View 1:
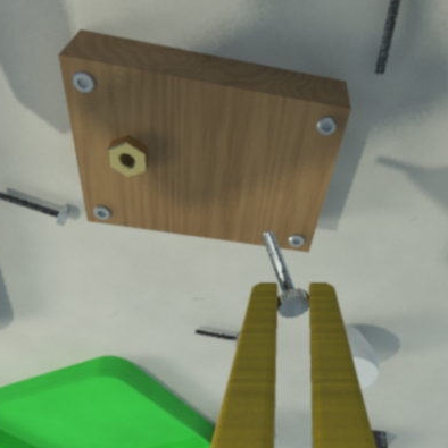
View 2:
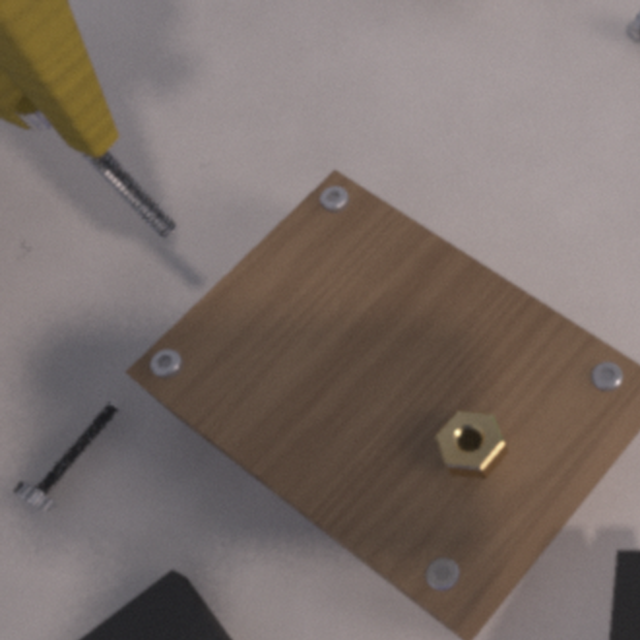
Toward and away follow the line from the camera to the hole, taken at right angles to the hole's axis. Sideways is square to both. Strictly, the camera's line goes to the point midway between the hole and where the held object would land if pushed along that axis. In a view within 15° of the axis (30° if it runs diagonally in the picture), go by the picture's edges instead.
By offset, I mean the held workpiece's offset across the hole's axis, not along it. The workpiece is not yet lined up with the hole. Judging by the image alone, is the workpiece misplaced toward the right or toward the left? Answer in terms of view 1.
Toward the right

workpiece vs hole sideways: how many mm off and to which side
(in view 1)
39.1 mm, right

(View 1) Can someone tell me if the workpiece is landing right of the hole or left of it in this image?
It's landing right of it.

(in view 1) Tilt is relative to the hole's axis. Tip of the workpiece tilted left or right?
Left
